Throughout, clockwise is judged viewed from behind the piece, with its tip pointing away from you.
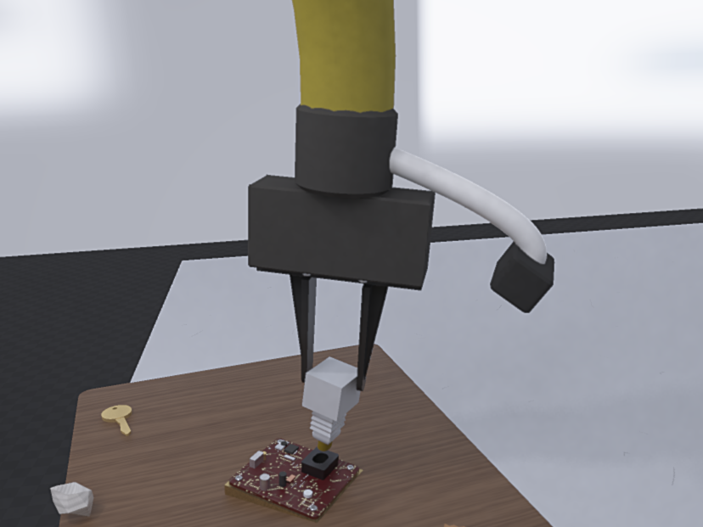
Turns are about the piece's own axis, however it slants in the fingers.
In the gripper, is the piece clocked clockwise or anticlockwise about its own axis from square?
Clockwise

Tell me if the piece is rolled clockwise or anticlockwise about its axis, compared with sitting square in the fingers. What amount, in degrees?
18 degrees clockwise

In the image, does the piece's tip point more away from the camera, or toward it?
Away
